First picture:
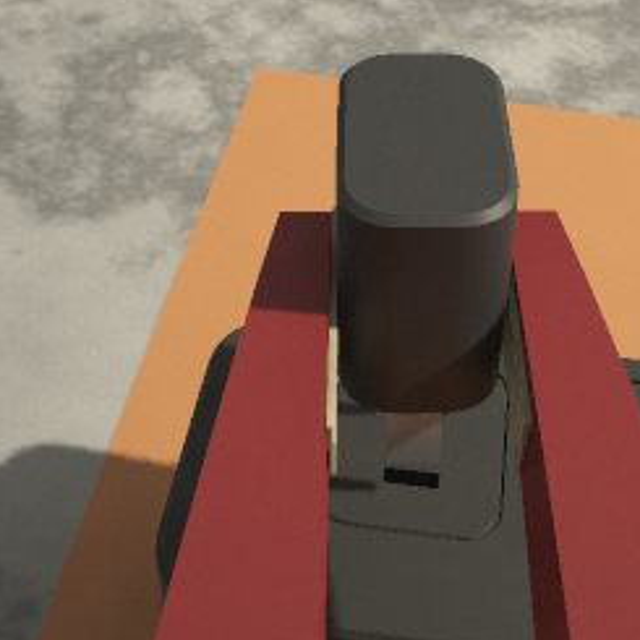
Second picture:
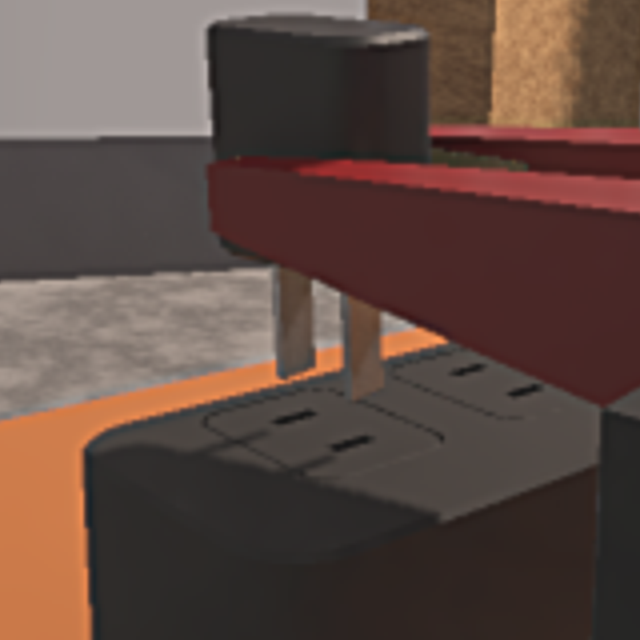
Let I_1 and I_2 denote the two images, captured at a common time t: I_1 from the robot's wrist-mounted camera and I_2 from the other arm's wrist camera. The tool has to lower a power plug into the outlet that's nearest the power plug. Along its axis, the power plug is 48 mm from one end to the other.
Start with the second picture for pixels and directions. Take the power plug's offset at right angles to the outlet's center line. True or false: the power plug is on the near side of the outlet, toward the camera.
True
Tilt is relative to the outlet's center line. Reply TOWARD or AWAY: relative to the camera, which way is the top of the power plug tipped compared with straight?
TOWARD
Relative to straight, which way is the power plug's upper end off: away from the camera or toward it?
Its upper end is off toward the camera.
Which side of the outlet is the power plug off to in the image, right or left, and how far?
Right, 0.9 mm
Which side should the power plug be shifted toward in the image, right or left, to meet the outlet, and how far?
Left, 0.9 mm
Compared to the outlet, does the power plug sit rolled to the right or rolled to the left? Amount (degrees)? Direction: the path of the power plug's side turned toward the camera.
7° right
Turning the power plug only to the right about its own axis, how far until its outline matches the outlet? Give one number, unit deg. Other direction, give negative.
-7
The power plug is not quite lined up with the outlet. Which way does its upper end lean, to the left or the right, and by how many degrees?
To the left, 3°
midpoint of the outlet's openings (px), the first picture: (416,440)
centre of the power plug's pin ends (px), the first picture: (412,420)
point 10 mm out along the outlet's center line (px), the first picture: (423,395)
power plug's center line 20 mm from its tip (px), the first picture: (416,316)
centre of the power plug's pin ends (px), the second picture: (329,384)
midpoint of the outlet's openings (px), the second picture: (322,430)
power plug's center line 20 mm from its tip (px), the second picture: (324,244)
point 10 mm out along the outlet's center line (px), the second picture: (323,362)
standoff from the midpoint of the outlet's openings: 7.7 mm
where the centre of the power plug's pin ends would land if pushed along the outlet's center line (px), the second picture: (328,437)
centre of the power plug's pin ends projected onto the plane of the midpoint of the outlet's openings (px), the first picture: (406,454)
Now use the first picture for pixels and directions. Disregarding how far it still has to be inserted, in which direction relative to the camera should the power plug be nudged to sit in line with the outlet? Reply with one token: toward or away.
away
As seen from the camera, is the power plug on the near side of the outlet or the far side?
near
